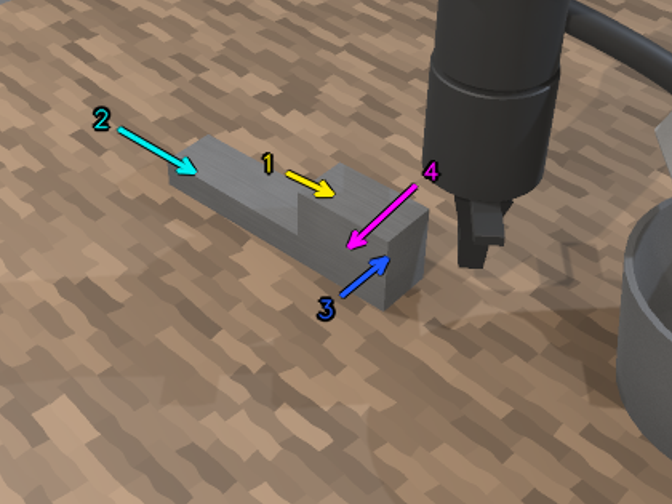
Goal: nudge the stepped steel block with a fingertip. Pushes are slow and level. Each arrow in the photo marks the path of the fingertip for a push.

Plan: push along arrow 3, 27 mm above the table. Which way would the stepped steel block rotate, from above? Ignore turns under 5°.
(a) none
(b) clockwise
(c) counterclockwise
c
